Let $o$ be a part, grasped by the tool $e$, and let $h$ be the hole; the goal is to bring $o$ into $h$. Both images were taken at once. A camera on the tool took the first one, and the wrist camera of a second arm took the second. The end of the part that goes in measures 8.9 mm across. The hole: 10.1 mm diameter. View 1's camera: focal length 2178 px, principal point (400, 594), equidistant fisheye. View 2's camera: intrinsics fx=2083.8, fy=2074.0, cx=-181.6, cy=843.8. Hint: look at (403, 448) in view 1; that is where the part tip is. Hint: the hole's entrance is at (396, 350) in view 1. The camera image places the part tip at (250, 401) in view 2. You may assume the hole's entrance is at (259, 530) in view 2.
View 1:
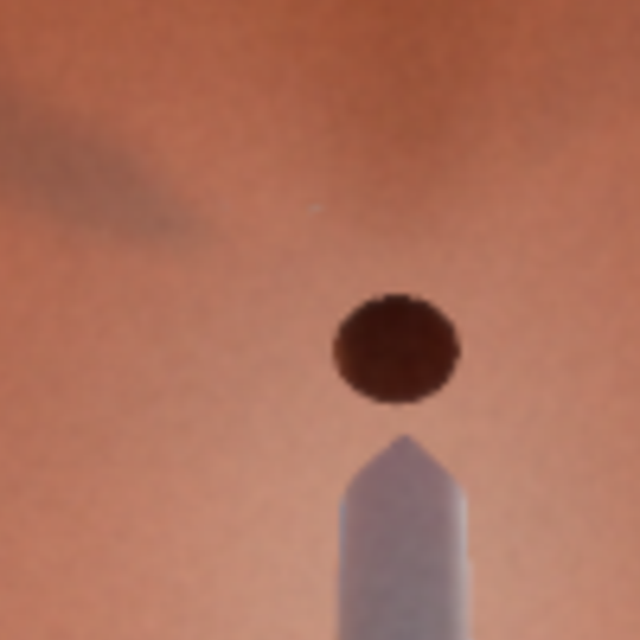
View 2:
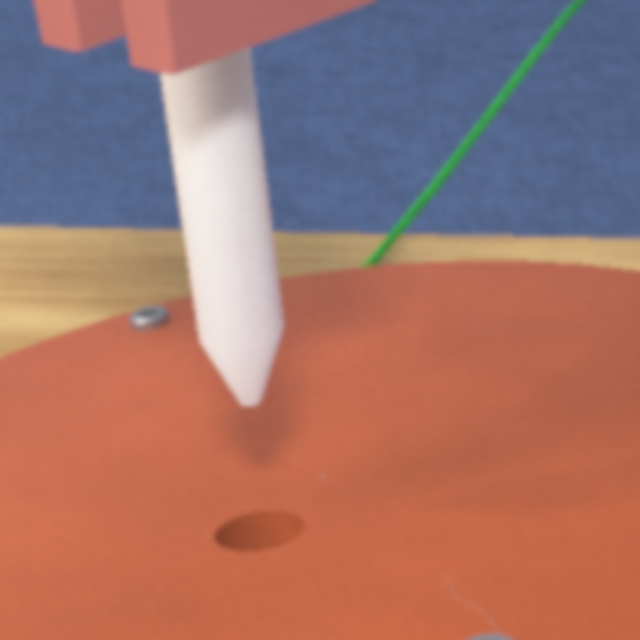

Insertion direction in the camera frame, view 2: [0.23, 0.82, 0.53]
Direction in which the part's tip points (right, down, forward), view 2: [0.23, 0.82, 0.53]

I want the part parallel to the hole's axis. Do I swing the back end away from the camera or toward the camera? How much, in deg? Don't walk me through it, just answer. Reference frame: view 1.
0°
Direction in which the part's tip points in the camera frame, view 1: [0.00, -0.60, 0.80]
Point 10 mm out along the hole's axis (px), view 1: (396, 416)

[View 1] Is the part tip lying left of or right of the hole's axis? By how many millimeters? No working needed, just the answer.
0.5 mm right
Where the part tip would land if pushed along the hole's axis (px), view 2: (267, 529)
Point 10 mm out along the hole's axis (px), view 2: (248, 450)
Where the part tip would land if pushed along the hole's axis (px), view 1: (403, 342)
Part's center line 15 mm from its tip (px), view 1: (403, 569)

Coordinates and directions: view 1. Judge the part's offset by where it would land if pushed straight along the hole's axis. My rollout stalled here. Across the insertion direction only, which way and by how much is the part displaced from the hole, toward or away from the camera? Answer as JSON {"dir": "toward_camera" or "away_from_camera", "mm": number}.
{"dir": "toward_camera", "mm": 0.7}

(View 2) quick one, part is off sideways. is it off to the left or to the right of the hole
to the right
